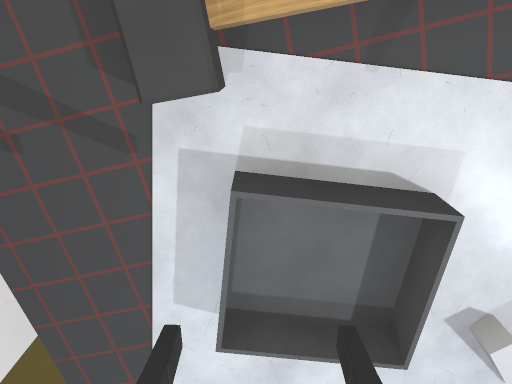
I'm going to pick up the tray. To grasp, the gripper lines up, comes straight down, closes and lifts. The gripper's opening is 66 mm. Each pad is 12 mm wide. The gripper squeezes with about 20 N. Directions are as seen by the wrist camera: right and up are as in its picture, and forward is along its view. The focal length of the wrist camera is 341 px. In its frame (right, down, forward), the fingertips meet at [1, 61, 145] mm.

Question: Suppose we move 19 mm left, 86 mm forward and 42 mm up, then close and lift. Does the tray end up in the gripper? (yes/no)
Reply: yes

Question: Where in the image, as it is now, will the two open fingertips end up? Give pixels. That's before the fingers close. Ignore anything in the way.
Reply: [181, 220] and [278, 220]

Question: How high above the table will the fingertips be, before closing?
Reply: 29 mm

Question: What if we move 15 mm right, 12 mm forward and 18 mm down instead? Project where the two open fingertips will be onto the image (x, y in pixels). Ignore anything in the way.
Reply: [219, 364] and [362, 365]

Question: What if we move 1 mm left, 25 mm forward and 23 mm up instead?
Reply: [189, 269] and [322, 269]

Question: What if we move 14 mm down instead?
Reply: [181, 368] and [337, 368]

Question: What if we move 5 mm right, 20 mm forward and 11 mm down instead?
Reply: [201, 341] and [337, 342]

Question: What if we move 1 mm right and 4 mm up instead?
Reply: [184, 327] and [339, 328]

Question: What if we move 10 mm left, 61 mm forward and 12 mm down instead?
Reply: [187, 313] and [296, 313]

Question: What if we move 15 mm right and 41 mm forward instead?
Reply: [224, 303] and [345, 304]
